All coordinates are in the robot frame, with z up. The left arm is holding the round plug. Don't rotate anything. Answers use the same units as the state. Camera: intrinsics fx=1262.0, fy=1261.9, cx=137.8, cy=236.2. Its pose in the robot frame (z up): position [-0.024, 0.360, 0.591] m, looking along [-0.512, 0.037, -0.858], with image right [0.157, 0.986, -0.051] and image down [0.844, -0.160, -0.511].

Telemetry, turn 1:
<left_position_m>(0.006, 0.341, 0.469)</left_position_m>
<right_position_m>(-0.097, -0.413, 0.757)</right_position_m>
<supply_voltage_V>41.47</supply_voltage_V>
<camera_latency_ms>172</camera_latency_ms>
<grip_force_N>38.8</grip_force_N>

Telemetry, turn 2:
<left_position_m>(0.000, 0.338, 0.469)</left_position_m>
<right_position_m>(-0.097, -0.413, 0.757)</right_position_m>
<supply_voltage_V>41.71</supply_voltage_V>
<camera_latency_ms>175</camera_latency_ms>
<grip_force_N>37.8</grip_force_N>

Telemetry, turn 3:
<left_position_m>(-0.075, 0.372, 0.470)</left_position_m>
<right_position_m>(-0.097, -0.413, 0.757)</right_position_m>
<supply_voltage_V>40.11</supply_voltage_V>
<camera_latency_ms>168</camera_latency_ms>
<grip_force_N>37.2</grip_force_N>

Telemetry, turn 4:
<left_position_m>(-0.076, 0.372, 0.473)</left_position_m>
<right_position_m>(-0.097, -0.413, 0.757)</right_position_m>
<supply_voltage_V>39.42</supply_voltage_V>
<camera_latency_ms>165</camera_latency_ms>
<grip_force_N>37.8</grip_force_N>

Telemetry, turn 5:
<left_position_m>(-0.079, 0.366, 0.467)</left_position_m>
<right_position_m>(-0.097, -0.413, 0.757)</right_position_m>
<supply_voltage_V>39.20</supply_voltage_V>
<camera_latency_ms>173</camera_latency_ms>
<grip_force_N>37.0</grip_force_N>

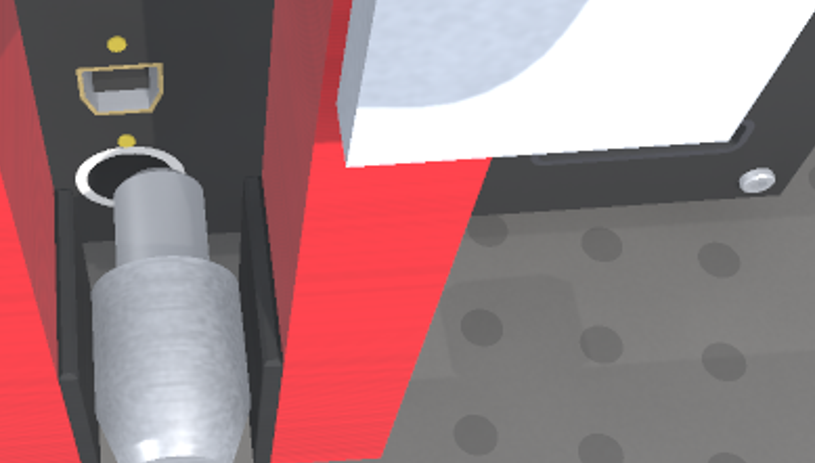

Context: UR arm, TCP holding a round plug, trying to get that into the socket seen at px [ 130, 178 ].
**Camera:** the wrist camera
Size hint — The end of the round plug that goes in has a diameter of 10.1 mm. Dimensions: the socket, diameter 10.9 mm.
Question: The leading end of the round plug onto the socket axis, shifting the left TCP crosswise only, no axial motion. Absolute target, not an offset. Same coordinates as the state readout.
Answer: (-0.079, 0.363, 0.456)
